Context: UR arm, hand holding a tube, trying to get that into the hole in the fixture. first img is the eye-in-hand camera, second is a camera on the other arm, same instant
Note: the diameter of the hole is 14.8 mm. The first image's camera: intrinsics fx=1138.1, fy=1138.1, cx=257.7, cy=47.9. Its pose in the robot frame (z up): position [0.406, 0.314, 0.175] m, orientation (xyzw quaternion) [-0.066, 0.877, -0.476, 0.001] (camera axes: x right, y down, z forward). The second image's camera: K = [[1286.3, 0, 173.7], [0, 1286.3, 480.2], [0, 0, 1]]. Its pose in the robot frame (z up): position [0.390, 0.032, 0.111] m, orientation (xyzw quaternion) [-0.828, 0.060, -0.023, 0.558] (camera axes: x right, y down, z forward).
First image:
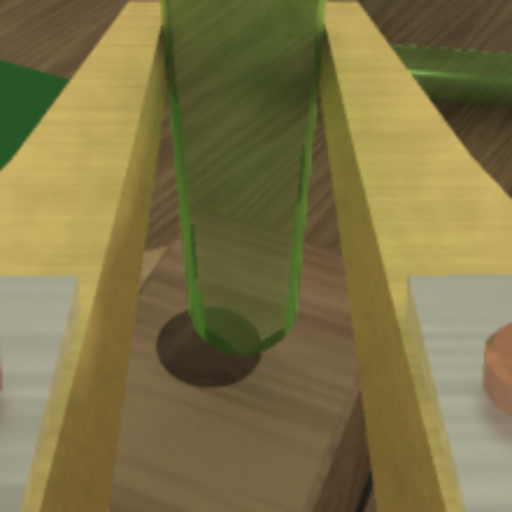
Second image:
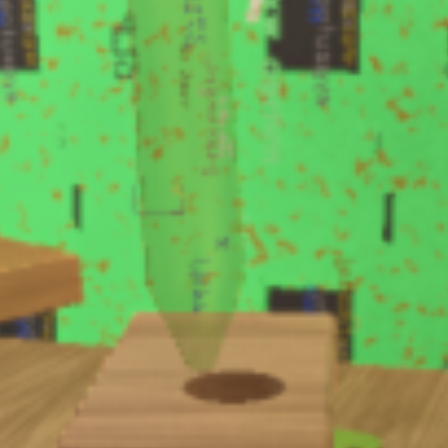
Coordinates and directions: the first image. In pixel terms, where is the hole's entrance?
[209, 345]

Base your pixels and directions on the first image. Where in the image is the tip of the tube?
[243, 340]

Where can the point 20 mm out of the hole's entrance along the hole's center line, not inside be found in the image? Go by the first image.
[215, 238]

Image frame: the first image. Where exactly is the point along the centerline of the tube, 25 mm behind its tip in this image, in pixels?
[243, 259]

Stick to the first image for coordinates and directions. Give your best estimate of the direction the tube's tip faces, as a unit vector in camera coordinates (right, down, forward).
[-0.01, 0.59, 0.81]

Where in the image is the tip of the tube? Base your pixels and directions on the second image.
[201, 370]

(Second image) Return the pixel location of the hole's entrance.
[234, 386]

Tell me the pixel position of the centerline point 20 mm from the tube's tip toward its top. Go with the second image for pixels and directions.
[192, 229]

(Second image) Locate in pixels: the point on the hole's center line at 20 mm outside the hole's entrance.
[233, 247]

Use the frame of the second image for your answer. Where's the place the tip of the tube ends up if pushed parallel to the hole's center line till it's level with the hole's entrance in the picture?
[201, 387]

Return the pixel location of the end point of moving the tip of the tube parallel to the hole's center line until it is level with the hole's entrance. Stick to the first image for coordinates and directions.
[242, 352]

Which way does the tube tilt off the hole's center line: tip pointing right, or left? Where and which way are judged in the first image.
Right

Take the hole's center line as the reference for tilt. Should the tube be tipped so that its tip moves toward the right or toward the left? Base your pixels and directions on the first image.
Its tip should move toward the left.

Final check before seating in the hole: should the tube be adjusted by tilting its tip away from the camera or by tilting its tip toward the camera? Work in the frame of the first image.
It should be adjusted by tilting its tip 21° toward the camera.

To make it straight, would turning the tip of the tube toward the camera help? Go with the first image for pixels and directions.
Yes
